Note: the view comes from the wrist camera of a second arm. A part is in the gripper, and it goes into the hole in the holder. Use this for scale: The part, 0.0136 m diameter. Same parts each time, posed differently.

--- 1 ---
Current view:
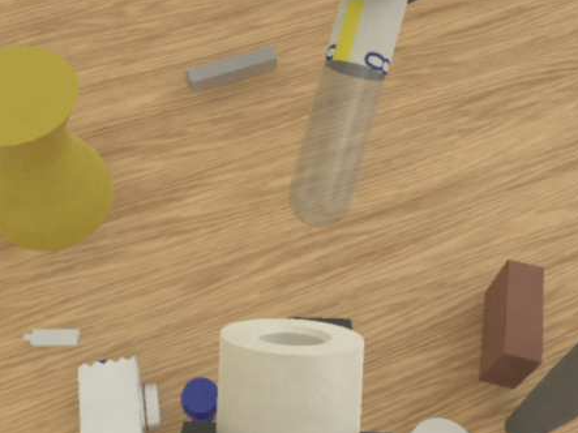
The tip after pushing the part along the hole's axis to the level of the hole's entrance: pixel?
(306, 338)

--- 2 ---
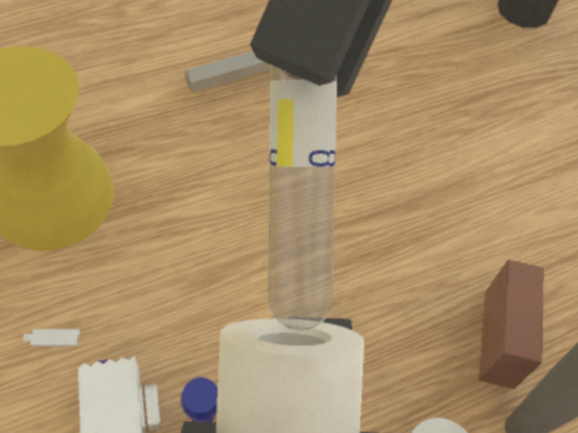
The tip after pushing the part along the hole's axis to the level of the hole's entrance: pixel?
(299, 340)

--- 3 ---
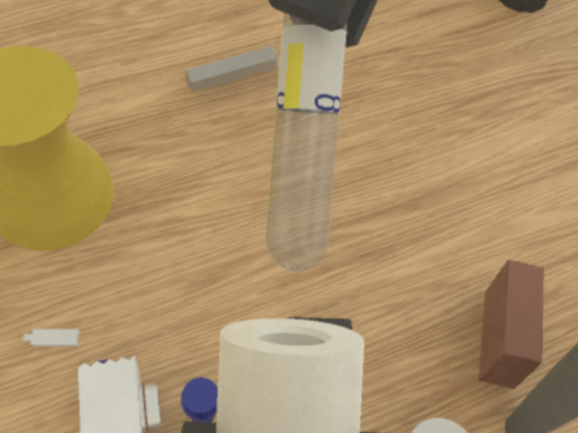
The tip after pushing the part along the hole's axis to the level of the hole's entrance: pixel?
(291, 335)

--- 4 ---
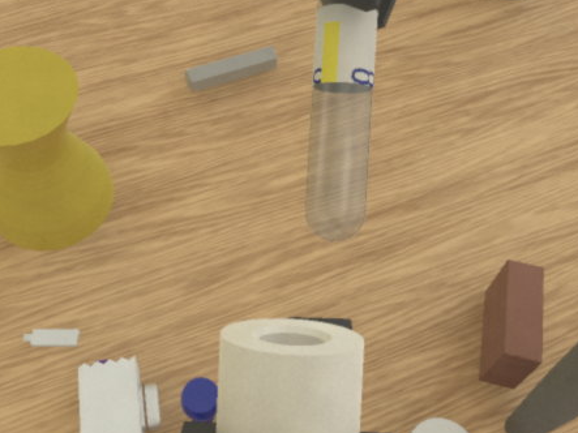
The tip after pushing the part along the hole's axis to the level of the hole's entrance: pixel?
(329, 331)

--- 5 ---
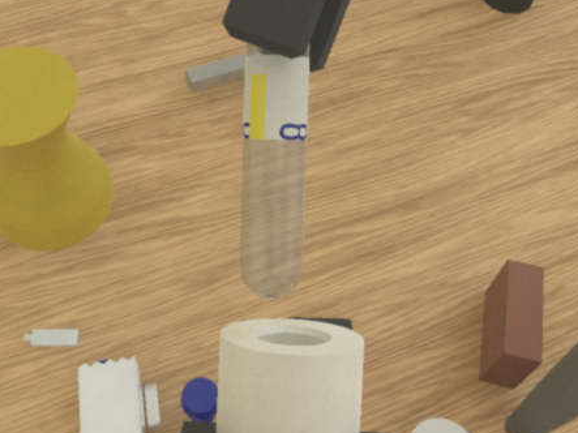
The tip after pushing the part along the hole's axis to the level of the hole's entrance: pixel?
(268, 332)

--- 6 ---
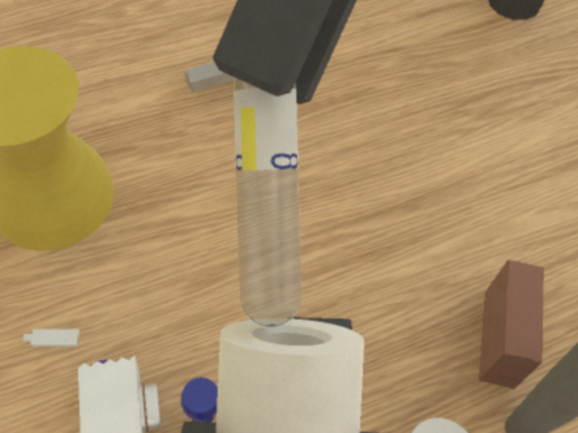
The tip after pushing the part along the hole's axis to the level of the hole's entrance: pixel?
(271, 331)

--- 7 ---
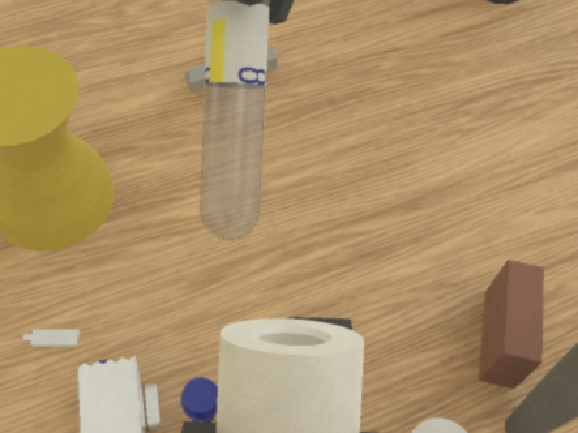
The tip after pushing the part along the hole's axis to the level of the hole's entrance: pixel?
(225, 326)

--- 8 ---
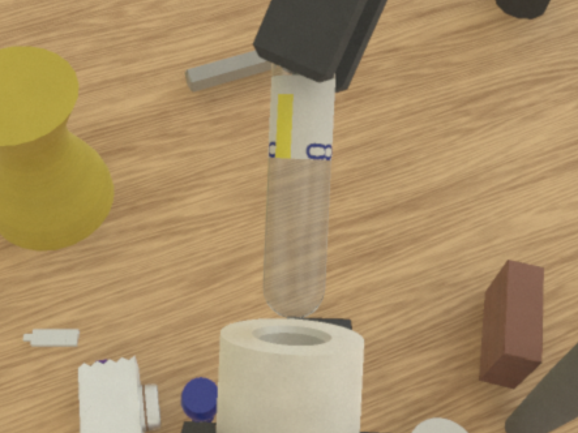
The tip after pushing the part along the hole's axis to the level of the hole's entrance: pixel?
(291, 335)
